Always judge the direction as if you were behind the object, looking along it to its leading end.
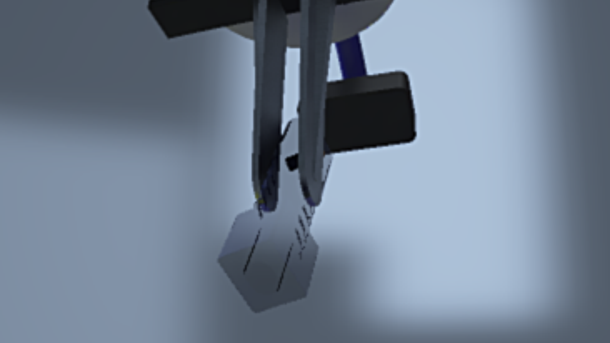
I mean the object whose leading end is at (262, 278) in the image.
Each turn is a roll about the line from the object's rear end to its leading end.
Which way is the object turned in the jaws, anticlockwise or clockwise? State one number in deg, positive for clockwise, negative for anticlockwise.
14.7
